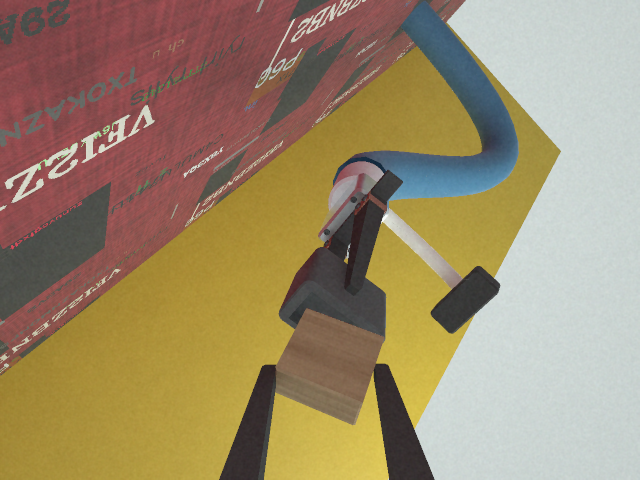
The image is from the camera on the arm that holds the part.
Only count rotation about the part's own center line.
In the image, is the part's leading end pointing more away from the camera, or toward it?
Away
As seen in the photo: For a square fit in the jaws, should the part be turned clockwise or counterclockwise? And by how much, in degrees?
Counterclockwise, 6.7°
